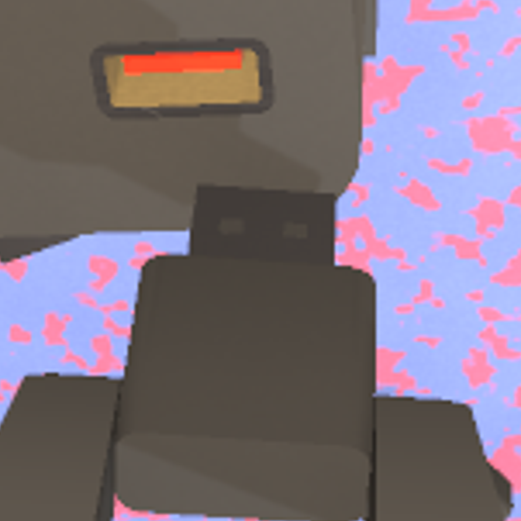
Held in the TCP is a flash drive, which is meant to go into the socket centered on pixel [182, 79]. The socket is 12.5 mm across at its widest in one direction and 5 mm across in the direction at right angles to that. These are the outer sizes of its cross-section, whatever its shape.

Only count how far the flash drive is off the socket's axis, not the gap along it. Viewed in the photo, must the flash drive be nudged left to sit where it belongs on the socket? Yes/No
Yes
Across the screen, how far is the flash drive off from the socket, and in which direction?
8 mm to the right
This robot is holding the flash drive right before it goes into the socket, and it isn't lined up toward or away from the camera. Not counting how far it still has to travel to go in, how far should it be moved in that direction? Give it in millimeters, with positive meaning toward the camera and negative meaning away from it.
+11 mm
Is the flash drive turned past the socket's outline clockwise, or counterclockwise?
clockwise
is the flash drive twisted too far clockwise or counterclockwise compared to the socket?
clockwise
